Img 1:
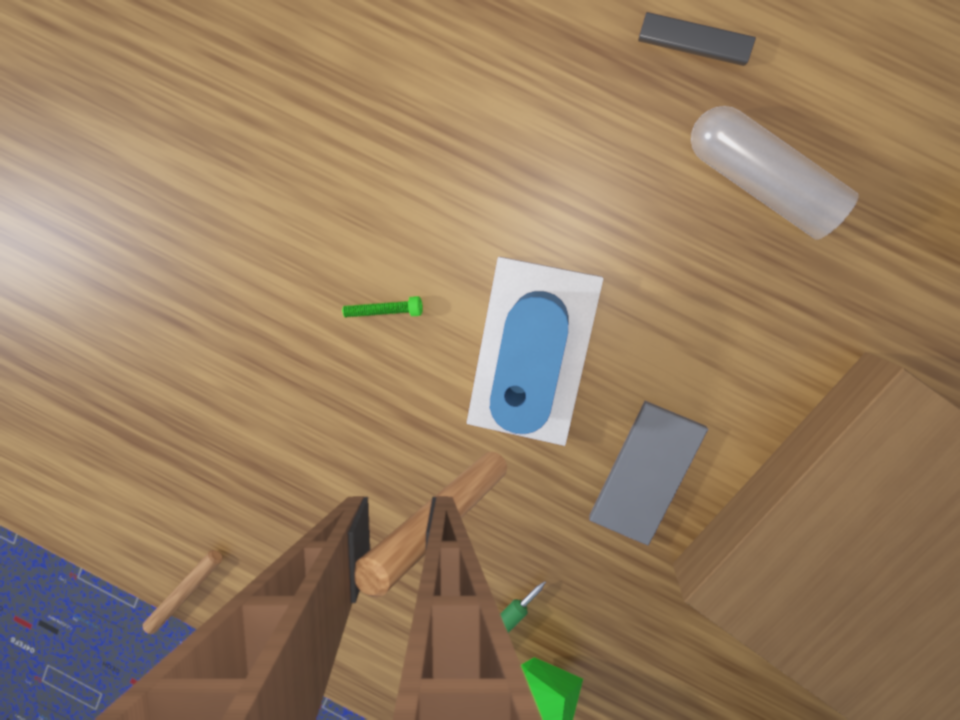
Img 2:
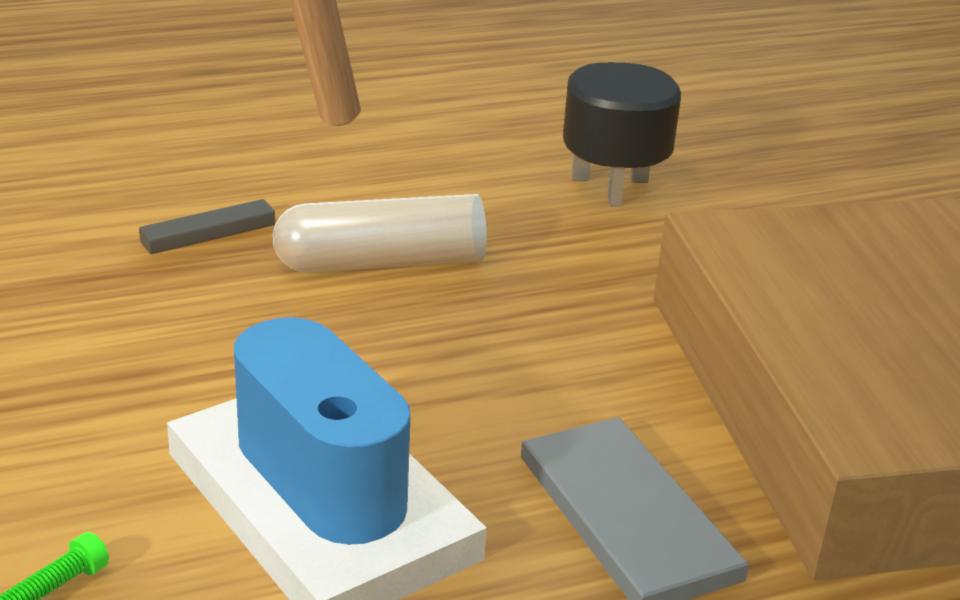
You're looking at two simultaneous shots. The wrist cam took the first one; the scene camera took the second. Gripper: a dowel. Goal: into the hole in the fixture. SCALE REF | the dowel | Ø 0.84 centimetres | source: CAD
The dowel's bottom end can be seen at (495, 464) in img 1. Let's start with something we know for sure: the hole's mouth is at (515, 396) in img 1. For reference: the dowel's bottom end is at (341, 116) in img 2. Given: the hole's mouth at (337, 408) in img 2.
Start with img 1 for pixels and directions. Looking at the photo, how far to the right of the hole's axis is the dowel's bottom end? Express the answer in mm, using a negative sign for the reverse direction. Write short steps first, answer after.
Tip at (495, 464), hole at (515, 396)
Gap along the axis ≈ 73.3 mm
Pushed straight in, it lands at (516, 398)
Its miss has a component of 1.8 px to the right
Scale that way ≈ 2.49 px/mm
Offset = 1.8 / 2.49 = 0.7 mm
Answer: 0.7

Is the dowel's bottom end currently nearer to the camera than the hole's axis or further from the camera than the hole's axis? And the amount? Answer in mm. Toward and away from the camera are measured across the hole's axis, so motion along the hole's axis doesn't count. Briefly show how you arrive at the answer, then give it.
Img 1: tip at (495, 464), hole at (515, 396)
Img 2: tip at (341, 116), hole at (337, 408)
Let g be the gap along the axis, d the offset away from img 1's camera, and s the offset to the right in img 1
s ≈ 0.7 mm
In img 1 it looks 20.4 mm out along the axis: 0.27 g + 0.96 d - 0.01 s = 20.4
In img 2 it looks 58.6 mm out along the axis: 0.8 g - 0.54 d + 0.25 s = 58.6
Solving: g = 73.4 mm, d = 0.6 mm
Answer: further, 0.6 mm

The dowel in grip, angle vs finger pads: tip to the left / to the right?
right

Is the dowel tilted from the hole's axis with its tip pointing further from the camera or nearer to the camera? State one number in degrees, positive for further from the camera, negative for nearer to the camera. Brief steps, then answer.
Tip at (495, 464)
50 mm back along its center line: (406, 545)
If it were straight, that would be at (467, 550)
The difference has a component of 20.5 px further from the camera
At about 4.2 px/mm, that's 20.5 / 4.2 = 4.9 mm
Its rear end leans asin(4.9 / 50) = 6° that way, so its tip points nearer to the camera
Answer: -6

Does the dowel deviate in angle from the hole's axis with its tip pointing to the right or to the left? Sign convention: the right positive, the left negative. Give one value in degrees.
15
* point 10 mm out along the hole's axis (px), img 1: (512, 402)
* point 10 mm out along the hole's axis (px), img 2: (337, 372)
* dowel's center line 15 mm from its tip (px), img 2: (326, 54)
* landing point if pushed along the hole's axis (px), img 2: (341, 408)

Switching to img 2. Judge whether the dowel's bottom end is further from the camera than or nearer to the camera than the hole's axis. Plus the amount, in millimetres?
nearer, 0.2 mm
